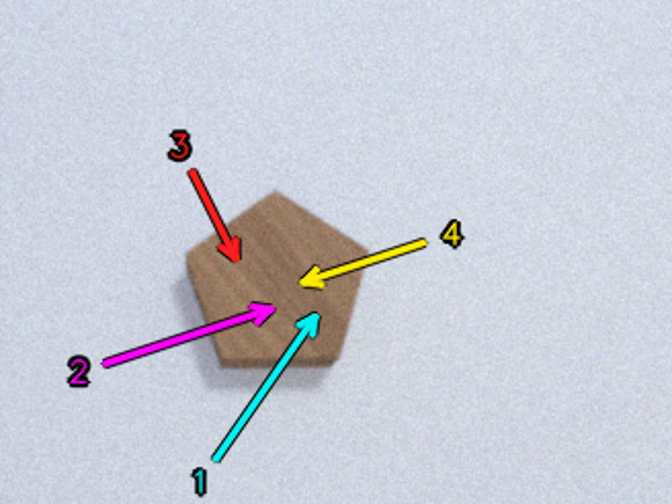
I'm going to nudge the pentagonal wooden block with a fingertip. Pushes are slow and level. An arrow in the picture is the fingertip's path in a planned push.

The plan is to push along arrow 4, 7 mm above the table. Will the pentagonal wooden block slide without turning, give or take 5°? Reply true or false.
true
